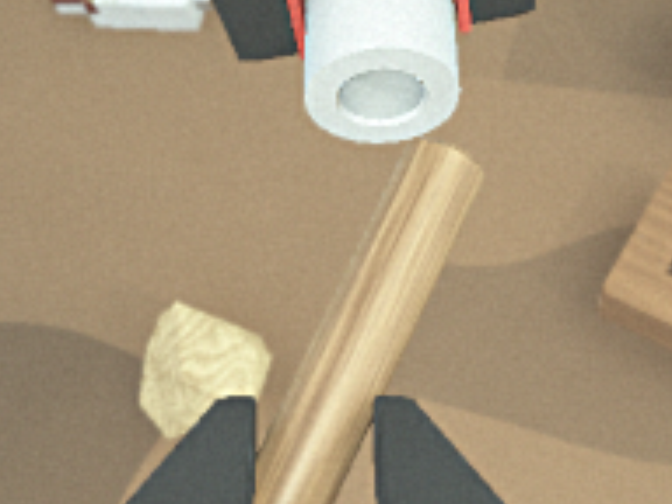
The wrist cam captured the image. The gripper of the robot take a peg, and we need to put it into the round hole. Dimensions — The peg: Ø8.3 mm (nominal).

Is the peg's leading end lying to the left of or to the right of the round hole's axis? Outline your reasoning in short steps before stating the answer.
Tip at (448, 156), round hole at (381, 98)
Gap along the axis ≈ 7.2 mm
Pushed straight in, it lands at (443, 96)
Its miss has a component of 62.1 px right
Scale that way ≈ 9.84 px/mm
Offset = 62.1 / 9.84 = 6.3 mm
Answer: Right

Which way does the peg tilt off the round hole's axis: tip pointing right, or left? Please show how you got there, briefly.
Tip at (448, 156)
30 mm back along its center line: (317, 431)
If it were straight, that would be at (469, 453)
The difference has a component of 152.5 px left
At about 11.29 px/mm, that's 152.5 / 11.29 = 13.5 mm
Its rear end leans asin(13.5 / 30) = 27° that way, so its tip points right
Answer: Right

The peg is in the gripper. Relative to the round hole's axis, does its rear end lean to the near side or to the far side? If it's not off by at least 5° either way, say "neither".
Far side

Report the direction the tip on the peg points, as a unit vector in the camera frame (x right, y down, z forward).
[0.43, -0.88, 0.20]
